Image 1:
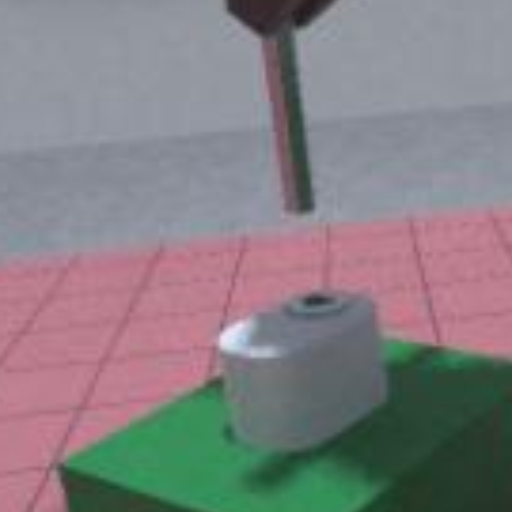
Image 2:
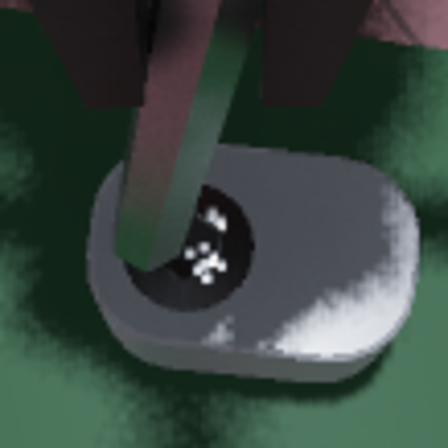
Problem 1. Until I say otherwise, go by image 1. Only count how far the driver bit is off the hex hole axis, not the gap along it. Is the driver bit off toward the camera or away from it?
away
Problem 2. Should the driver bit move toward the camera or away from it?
toward
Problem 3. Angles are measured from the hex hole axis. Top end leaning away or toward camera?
toward
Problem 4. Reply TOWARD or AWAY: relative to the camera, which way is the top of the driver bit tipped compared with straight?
TOWARD
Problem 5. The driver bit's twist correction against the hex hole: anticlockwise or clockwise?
The twist correction is clockwise.
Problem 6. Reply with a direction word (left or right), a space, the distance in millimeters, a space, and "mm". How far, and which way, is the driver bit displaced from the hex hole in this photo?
left 0.9 mm
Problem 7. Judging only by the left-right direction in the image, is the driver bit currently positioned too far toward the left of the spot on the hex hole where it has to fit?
Yes
